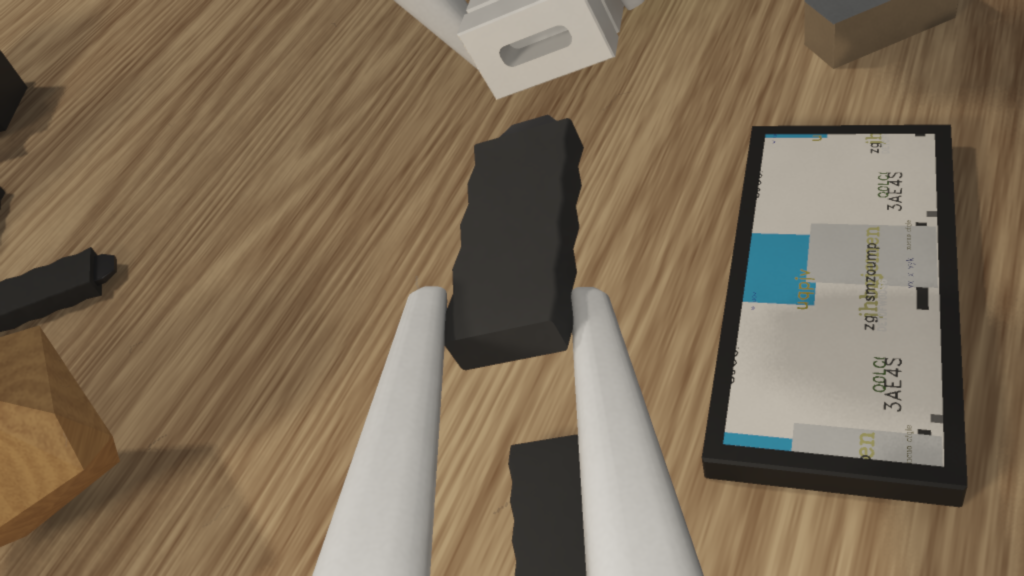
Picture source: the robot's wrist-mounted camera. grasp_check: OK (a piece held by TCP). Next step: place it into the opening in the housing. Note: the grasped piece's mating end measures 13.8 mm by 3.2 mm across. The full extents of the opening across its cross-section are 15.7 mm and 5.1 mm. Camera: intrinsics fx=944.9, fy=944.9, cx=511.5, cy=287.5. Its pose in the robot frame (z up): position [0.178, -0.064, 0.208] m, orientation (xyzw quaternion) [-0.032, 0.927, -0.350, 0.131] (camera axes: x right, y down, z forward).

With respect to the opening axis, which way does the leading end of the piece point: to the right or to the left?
Left
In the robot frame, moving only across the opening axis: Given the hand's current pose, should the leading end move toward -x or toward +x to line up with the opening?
+x
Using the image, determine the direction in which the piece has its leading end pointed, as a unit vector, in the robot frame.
[0.07, -1.00, -0.02]
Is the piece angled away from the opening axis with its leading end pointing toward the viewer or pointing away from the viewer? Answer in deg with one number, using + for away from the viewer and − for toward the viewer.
-1
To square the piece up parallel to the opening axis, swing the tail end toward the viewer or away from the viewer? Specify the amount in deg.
1° toward
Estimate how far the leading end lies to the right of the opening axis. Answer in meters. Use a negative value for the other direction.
0.003
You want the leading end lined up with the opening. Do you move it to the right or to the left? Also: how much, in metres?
0.003 m left
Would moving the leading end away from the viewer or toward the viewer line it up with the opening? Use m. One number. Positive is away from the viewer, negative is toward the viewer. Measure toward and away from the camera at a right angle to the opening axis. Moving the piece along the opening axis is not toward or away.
-0.004
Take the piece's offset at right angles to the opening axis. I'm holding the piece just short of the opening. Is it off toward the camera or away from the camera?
It's off away from the camera.
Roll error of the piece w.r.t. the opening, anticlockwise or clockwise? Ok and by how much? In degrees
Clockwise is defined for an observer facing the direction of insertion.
5° clockwise
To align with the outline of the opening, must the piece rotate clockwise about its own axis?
No
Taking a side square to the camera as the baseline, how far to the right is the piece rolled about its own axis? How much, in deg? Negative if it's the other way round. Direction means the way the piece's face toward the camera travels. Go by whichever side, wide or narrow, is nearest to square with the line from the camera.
-27
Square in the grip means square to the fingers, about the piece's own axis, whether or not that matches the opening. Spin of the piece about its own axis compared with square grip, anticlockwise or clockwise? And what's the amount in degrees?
23° anticlockwise
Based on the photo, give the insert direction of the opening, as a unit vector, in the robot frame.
[0.00, -1.00, -0.07]
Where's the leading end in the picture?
(531, 123)
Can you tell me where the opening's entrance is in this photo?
(535, 46)
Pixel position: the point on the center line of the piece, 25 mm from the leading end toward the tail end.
(520, 213)
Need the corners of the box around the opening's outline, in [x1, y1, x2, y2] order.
[499, 25, 572, 66]
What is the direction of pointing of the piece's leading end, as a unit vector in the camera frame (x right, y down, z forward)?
[0.08, -0.74, 0.67]
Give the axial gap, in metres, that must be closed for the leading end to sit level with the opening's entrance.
0.020 m
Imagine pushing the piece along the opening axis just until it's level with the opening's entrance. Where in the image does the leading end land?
(546, 65)
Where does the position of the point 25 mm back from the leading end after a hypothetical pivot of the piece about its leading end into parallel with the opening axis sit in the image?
(509, 208)
